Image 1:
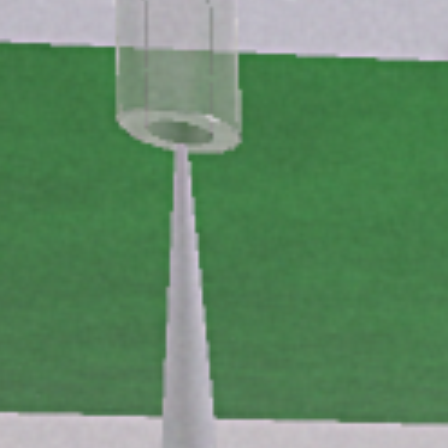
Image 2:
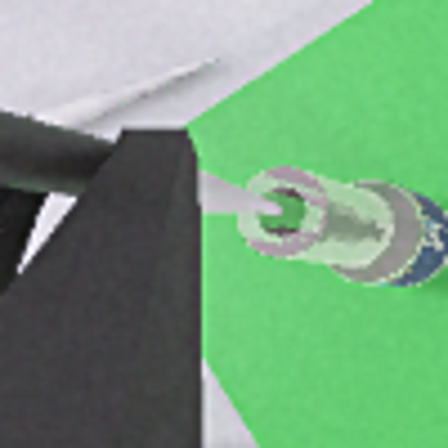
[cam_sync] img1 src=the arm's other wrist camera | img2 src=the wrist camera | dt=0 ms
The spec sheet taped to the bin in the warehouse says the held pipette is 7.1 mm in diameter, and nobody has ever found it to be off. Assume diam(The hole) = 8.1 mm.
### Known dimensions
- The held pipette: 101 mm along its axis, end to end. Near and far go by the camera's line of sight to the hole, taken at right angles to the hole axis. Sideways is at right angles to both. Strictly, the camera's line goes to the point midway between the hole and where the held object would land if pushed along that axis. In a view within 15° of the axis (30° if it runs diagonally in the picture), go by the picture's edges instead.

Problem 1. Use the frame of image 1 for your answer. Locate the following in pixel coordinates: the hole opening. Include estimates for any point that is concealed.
[180, 133]
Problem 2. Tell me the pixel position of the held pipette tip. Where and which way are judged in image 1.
[181, 145]
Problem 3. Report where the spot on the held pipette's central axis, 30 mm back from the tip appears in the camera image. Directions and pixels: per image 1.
[187, 363]
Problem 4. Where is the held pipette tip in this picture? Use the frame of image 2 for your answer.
[278, 209]
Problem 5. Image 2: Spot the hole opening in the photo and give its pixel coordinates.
[281, 211]
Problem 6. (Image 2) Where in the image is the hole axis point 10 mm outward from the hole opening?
[259, 206]
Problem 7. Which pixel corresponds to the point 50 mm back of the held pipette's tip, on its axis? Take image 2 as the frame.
[139, 178]
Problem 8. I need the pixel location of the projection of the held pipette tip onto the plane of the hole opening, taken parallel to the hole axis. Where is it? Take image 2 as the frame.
[281, 210]
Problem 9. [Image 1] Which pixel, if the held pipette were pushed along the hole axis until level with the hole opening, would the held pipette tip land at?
[181, 133]
